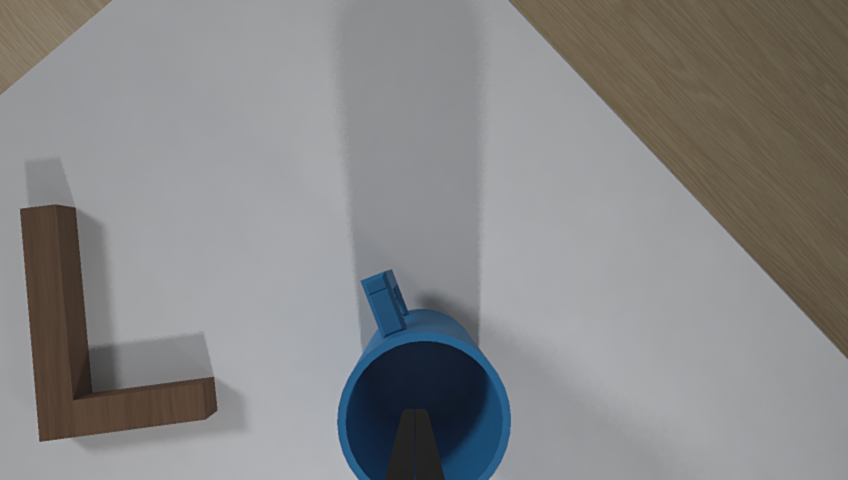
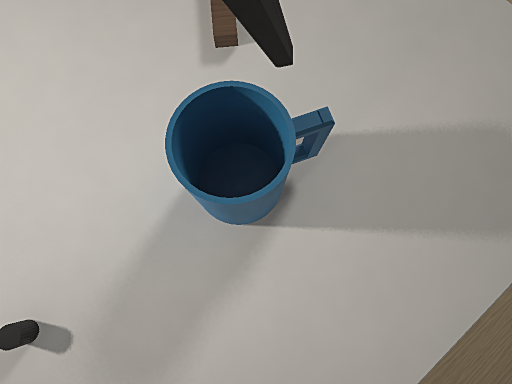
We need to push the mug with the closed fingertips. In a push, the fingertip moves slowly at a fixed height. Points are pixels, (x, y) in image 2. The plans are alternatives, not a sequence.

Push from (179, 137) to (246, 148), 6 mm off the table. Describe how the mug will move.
It slides, and turns clockwise by about 25° (seen from above).

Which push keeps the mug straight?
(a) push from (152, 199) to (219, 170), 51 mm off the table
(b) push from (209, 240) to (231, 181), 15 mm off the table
(a)
